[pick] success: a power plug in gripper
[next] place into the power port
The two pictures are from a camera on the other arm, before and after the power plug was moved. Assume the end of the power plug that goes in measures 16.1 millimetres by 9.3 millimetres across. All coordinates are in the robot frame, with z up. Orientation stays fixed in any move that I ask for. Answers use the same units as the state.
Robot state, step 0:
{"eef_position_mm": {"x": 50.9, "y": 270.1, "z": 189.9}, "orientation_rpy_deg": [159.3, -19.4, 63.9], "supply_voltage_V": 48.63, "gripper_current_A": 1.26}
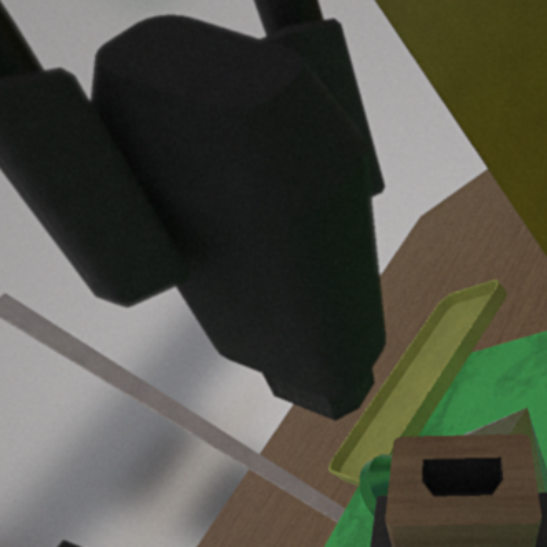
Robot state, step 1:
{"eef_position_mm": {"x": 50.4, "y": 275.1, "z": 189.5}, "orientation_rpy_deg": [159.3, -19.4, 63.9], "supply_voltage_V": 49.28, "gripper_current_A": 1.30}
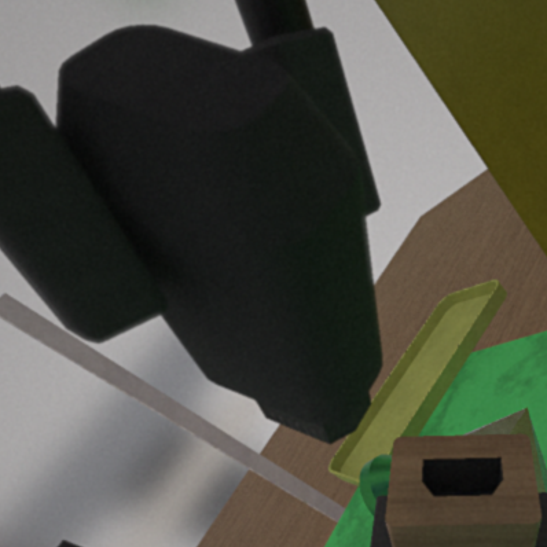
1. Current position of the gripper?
{"x": 50.4, "y": 275.1, "z": 189.5}

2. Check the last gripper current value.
1.30 A

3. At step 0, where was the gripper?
{"x": 50.9, "y": 270.1, "z": 189.9}

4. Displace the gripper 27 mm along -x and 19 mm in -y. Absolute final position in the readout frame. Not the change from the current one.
{"x": 23.4, "y": 256.1, "z": 189.5}
